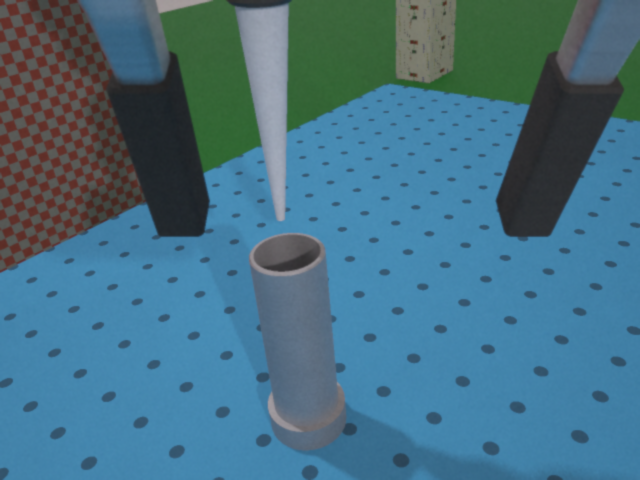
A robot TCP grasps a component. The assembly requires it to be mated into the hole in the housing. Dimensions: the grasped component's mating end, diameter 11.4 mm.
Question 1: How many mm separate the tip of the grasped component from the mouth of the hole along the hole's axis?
5.8 mm
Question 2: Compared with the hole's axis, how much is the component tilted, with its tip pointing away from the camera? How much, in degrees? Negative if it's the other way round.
3
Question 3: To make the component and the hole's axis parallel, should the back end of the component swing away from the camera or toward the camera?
Away
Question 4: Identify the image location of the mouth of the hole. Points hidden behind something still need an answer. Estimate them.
(287, 252)
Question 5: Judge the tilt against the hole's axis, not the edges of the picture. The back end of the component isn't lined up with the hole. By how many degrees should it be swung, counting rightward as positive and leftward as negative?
-2°
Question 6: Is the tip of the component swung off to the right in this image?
No.
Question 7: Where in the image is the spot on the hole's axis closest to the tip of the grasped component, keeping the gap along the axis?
(284, 232)
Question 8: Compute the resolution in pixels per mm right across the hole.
3.9
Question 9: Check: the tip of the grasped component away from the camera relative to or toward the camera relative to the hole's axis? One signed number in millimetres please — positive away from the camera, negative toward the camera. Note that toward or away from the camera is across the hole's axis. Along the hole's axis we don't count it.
7.6
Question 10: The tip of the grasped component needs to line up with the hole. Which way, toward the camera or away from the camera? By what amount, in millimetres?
Toward, 7.6 mm
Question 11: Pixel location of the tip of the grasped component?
(280, 218)
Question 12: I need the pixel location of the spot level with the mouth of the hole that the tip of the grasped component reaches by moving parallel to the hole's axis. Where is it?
(283, 237)
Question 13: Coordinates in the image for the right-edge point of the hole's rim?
(320, 247)
